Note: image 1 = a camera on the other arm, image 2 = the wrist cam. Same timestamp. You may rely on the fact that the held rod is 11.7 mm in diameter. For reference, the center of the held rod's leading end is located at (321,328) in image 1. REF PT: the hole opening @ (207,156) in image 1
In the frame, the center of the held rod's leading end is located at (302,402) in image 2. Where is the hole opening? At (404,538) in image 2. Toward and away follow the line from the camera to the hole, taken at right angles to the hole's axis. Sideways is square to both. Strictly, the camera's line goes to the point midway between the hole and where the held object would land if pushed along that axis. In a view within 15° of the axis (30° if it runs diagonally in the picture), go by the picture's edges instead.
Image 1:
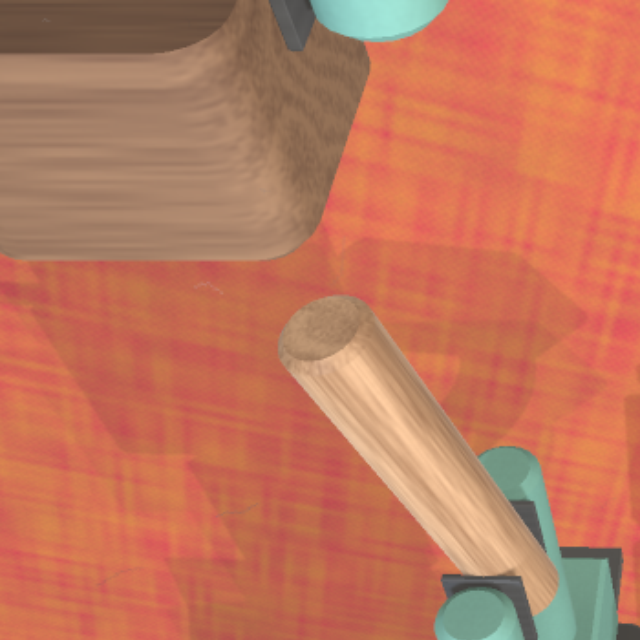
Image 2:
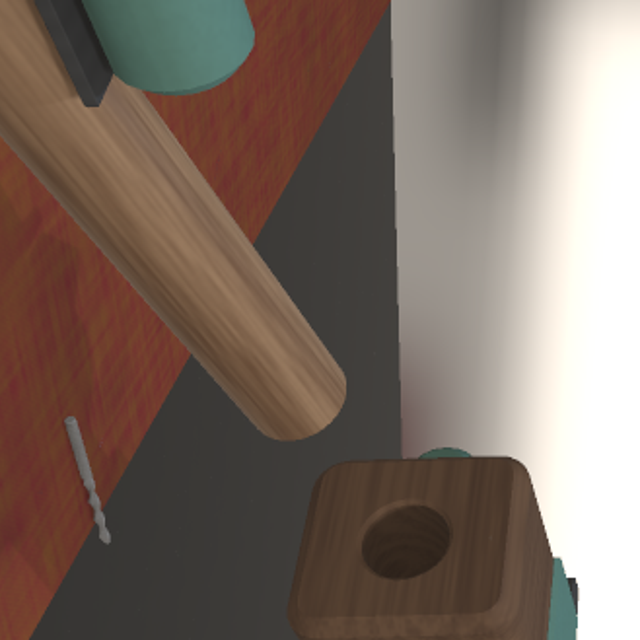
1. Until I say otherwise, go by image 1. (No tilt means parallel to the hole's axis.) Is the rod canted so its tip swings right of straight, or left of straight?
Left
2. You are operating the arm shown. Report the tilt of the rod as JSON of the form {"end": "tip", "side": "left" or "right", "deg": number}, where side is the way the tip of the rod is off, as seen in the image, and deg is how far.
{"end": "tip", "side": "left", "deg": 9}
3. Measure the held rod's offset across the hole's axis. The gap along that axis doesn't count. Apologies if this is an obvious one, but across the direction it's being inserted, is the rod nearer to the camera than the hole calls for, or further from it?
further
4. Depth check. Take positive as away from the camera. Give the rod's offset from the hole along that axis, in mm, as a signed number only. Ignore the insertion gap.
+4.0
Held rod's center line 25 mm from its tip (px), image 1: (410,442)
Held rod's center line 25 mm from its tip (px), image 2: (201,275)
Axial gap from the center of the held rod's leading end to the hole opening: 29.6 mm
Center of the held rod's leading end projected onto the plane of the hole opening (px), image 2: (369,541)
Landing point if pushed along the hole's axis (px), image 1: (224,122)
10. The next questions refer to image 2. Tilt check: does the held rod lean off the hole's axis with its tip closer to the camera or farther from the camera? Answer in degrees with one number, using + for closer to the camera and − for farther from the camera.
-5
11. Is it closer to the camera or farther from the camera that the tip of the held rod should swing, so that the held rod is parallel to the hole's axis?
Closer
